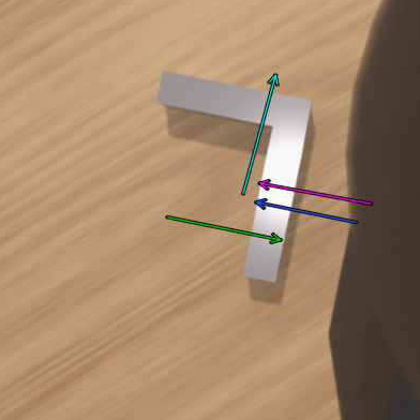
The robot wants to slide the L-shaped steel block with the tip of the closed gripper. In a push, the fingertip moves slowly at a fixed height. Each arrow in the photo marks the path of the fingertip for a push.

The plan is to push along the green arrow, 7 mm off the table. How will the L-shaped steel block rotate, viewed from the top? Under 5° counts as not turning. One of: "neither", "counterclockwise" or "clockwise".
counterclockwise
